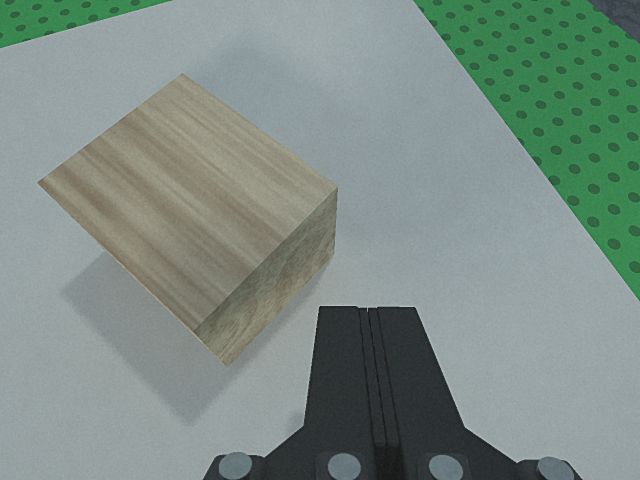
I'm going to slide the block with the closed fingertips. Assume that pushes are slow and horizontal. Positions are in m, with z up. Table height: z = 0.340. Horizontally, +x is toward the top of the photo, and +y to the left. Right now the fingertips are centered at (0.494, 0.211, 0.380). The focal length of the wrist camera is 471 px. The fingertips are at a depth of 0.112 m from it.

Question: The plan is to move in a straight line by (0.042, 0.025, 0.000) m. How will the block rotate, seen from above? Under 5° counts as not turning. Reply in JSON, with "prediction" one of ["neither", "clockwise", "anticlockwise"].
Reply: {"prediction": "anticlockwise"}
